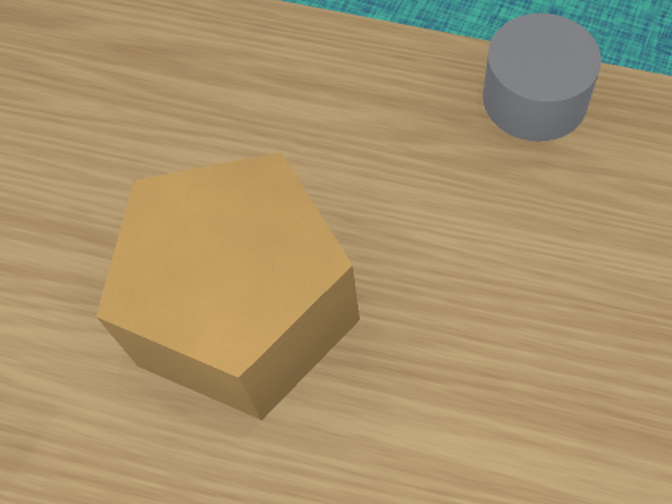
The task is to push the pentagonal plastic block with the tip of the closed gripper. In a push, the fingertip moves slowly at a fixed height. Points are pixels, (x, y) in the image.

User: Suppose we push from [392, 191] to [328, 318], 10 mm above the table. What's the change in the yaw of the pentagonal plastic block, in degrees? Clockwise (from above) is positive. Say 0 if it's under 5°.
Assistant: 16
